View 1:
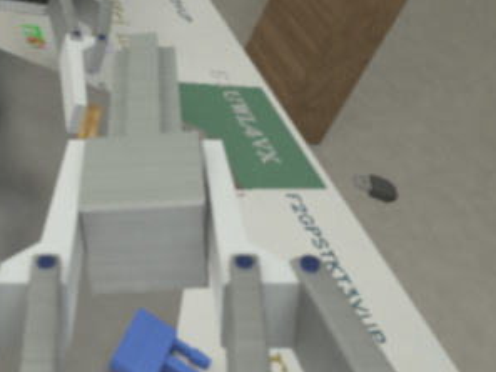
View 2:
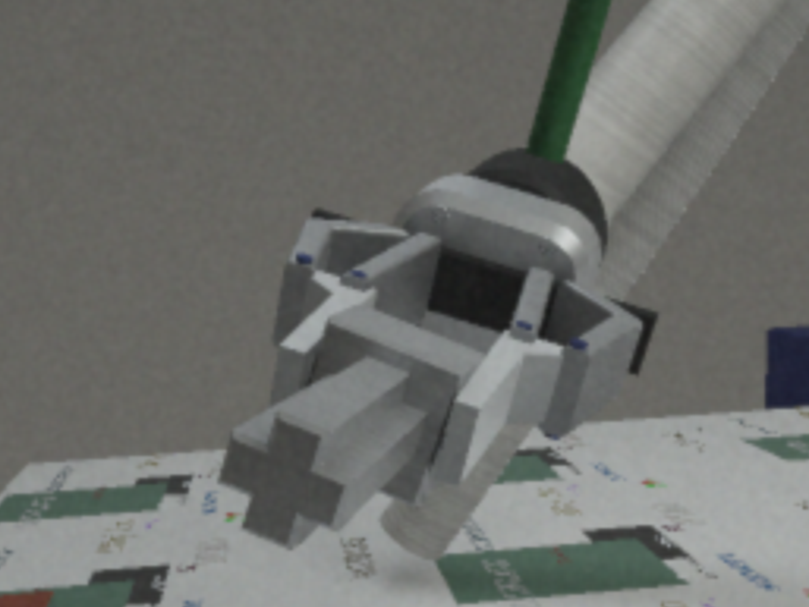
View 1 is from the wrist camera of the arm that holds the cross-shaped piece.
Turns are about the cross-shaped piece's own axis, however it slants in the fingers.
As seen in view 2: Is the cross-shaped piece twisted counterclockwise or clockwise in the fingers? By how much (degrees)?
4.6 degrees clockwise
